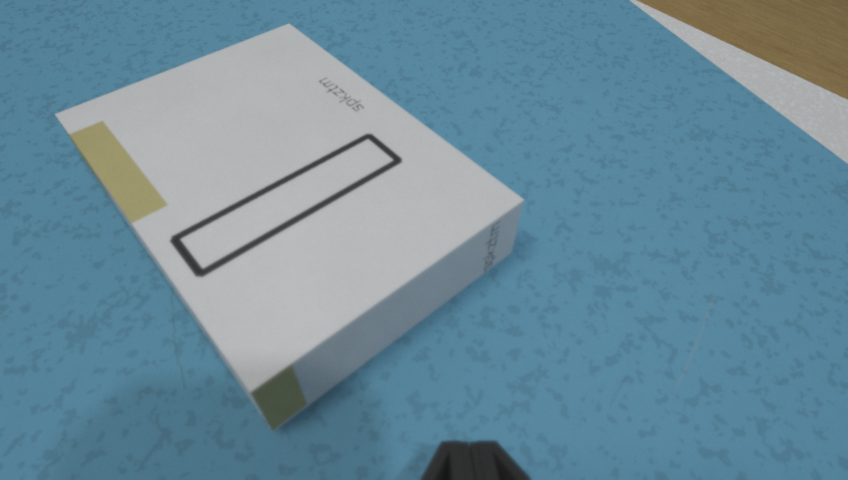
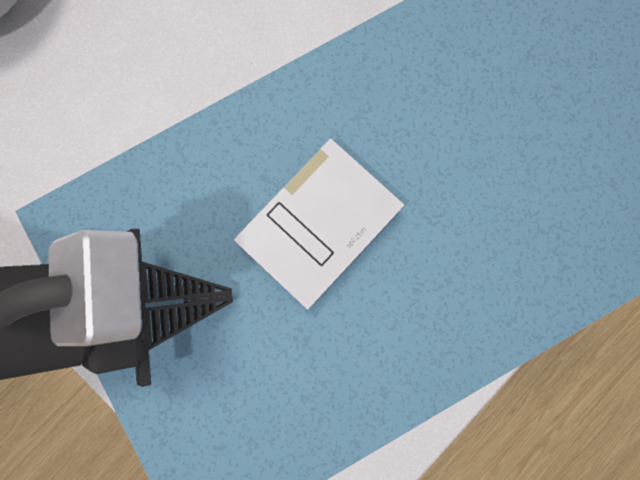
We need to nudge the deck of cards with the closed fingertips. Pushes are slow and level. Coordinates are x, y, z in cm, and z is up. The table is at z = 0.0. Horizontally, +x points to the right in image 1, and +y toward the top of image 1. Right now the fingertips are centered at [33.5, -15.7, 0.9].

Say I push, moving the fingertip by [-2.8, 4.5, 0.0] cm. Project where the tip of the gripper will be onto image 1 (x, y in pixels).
[336, 253]

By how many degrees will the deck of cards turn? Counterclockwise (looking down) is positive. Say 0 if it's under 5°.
0

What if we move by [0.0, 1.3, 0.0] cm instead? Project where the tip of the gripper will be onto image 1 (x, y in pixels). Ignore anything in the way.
[464, 387]
